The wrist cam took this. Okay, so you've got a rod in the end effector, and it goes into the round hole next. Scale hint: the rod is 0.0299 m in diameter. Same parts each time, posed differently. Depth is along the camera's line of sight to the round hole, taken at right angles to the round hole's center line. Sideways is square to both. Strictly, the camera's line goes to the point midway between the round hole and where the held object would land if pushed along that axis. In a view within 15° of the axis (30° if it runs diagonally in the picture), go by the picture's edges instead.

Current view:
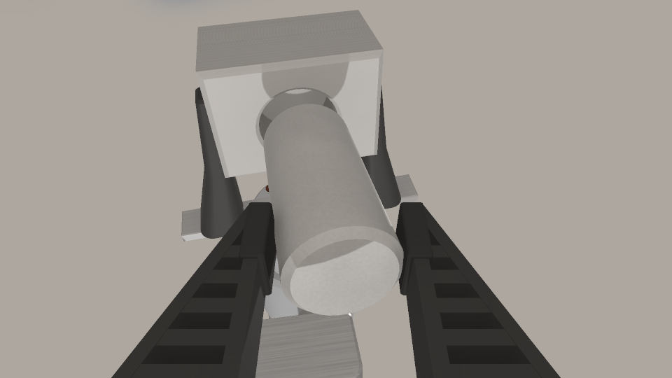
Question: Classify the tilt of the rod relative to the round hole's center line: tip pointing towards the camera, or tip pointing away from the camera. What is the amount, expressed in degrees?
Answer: away, 7°
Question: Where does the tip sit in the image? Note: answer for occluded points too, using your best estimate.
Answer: (306,140)
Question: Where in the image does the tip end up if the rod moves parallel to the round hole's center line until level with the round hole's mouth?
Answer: (298,111)

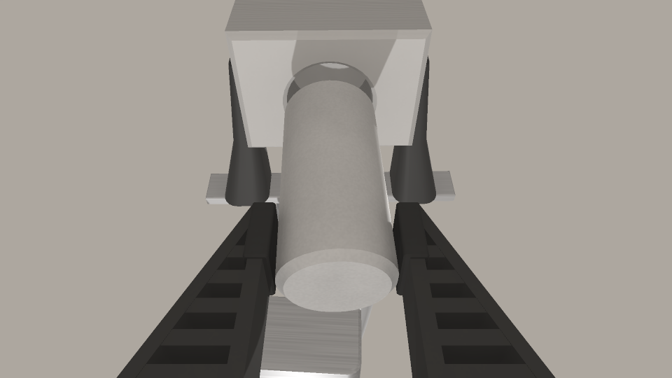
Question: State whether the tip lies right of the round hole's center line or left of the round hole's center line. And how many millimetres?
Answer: 0 mm
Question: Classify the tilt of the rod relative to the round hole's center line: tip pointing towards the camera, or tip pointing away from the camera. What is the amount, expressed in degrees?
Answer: towards, 3°
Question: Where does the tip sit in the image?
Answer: (329,114)
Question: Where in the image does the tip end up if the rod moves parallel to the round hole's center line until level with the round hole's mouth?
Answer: (329,93)

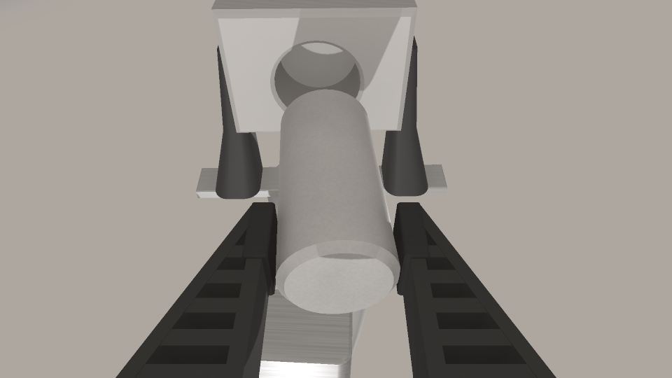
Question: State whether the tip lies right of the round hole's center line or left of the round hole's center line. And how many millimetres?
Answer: right, 3 mm
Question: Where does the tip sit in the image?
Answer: (324,124)
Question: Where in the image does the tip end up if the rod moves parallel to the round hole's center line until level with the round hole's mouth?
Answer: (324,96)

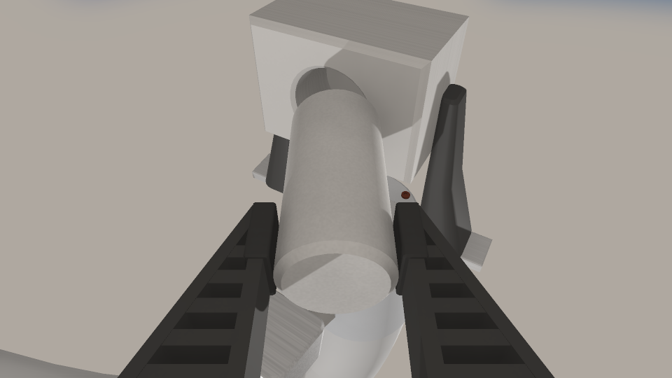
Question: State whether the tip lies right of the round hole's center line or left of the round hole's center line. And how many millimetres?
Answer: right, 5 mm
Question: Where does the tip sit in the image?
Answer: (336,124)
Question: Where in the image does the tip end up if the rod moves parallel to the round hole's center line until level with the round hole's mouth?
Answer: (345,114)

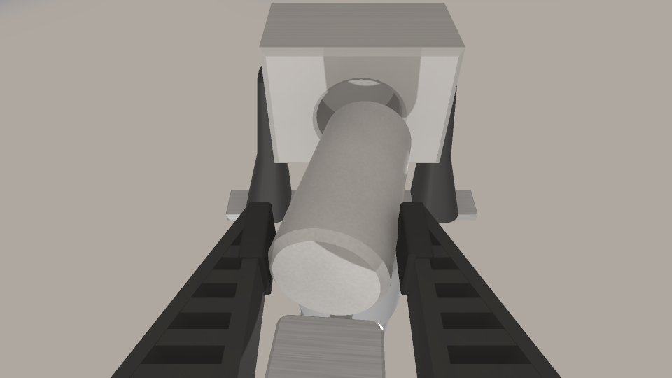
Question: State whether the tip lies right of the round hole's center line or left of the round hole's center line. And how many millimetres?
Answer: right, 3 mm
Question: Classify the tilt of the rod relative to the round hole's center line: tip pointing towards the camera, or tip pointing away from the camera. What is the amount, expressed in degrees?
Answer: away, 7°
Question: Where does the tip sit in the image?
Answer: (368,137)
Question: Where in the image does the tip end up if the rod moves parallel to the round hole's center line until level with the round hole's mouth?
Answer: (367,121)

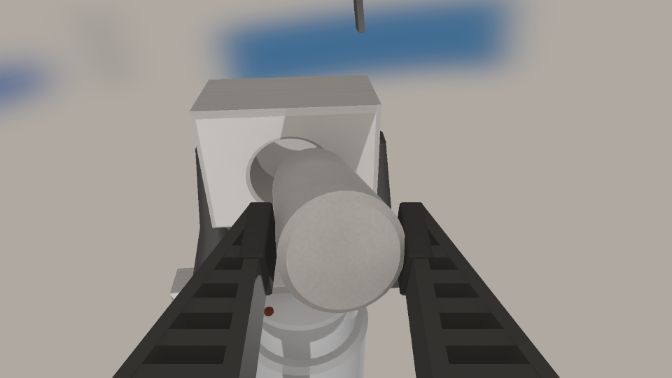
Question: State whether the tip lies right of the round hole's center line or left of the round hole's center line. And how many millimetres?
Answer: right, 8 mm
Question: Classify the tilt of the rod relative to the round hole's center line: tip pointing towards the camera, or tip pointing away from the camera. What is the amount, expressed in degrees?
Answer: away, 16°
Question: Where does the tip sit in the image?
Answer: (313,187)
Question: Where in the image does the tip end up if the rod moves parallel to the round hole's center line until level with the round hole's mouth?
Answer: (312,180)

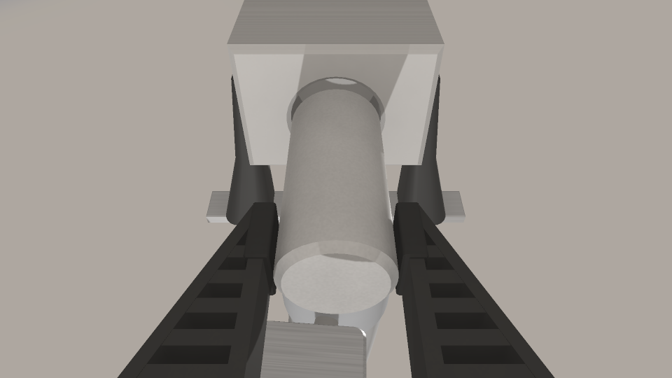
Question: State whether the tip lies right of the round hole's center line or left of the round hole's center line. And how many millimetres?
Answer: 0 mm
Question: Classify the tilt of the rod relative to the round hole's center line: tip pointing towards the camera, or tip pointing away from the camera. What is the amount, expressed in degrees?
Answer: 0°
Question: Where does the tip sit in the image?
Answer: (335,124)
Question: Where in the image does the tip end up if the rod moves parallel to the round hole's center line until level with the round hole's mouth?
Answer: (335,120)

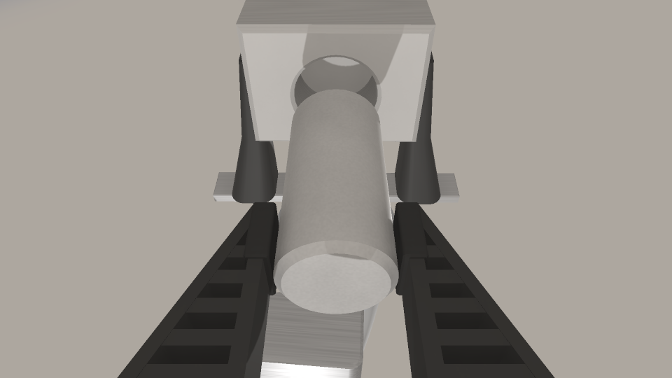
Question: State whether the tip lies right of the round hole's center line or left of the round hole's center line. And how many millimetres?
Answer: 0 mm
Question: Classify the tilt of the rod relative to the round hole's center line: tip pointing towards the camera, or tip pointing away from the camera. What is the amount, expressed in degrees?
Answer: 0°
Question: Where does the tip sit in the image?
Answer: (336,124)
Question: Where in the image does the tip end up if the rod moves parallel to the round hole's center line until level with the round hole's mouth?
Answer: (336,96)
